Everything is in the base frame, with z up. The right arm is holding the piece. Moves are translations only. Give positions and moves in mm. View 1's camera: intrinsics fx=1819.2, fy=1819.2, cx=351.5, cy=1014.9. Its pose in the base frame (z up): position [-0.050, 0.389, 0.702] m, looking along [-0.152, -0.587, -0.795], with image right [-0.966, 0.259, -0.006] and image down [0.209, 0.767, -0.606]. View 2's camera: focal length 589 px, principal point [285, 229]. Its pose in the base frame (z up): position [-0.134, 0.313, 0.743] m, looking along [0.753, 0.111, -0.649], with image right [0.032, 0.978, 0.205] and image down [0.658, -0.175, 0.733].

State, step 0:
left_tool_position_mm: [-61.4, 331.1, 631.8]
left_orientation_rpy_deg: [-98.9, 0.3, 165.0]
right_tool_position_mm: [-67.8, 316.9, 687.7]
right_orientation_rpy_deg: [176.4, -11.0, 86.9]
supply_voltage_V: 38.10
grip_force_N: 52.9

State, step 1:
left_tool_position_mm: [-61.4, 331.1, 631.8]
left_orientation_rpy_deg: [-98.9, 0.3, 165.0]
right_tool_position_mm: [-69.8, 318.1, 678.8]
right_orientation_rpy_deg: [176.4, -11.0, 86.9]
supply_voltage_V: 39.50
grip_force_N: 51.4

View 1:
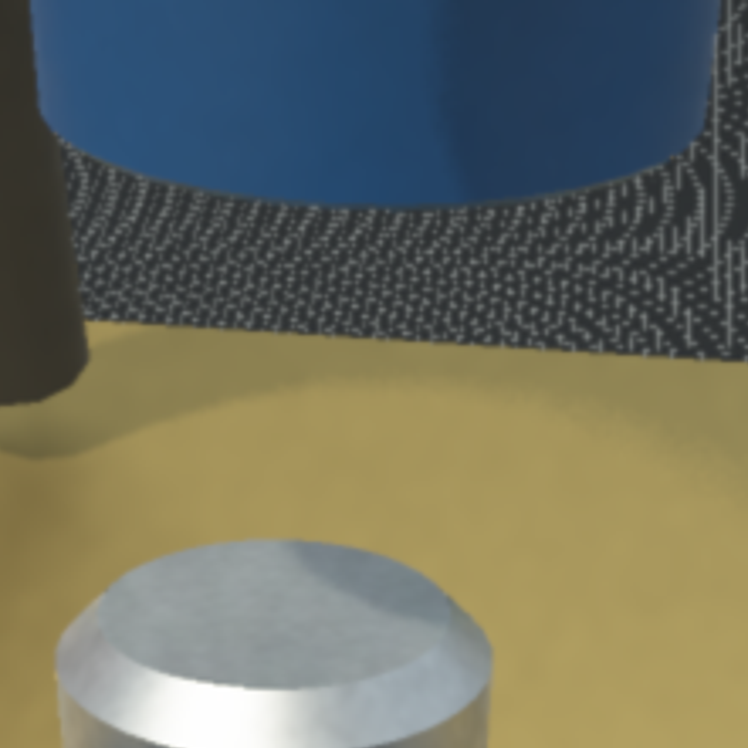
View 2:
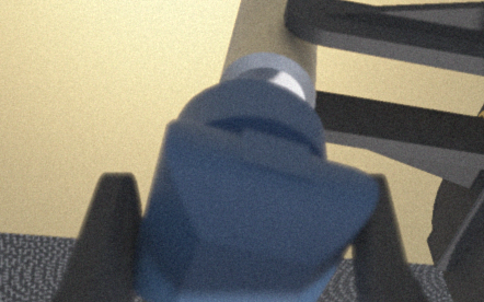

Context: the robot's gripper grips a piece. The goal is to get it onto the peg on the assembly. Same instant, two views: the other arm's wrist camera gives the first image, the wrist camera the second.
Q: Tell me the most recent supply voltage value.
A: 39.50 V
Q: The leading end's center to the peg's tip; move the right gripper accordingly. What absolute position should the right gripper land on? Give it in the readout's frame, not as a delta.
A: [-63.7, 324.0, 659.9]
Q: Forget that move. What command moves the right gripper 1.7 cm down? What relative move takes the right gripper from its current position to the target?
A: [0.0, 0.0, -17.0]
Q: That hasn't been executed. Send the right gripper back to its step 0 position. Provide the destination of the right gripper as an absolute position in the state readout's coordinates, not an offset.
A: [-67.8, 316.9, 687.7]
